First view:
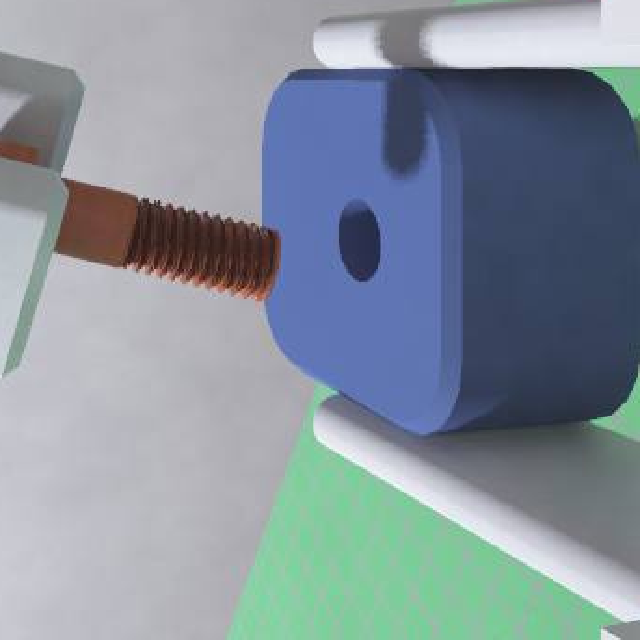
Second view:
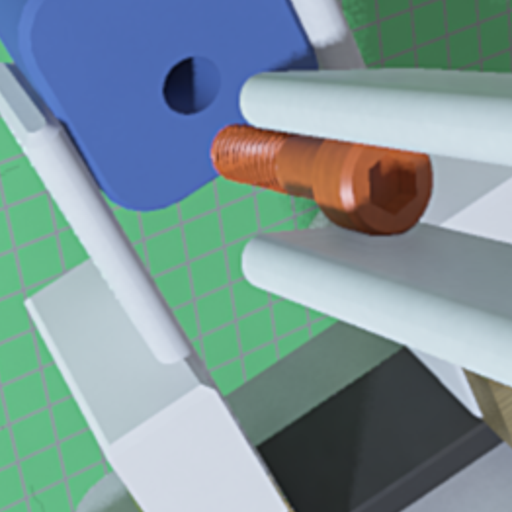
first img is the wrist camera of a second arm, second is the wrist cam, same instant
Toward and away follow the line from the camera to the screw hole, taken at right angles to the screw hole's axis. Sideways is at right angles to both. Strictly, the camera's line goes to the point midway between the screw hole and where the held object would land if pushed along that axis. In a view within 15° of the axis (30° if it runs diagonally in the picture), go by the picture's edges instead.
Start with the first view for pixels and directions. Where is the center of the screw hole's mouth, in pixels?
(358, 240)
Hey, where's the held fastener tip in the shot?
(269, 265)
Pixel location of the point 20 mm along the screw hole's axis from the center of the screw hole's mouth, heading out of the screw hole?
(128, 249)
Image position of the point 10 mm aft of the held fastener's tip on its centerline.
(144, 235)
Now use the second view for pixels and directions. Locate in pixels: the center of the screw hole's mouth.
(191, 85)
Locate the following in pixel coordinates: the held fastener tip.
(235, 151)
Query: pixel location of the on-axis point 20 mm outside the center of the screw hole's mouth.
(281, 164)
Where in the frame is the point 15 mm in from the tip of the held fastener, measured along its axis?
(325, 169)
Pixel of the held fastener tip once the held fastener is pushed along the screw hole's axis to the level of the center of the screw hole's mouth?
(195, 115)
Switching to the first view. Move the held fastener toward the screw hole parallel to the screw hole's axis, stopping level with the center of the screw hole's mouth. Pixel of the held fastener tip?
(380, 260)
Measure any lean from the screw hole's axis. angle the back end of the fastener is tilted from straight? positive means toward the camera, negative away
-10.2°
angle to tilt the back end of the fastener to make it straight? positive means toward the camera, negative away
+10.2°
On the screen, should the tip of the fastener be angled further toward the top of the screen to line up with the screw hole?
Yes
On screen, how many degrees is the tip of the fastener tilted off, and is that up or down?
15.7°, down
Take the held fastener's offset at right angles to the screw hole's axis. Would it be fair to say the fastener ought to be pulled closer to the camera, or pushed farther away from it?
pushed
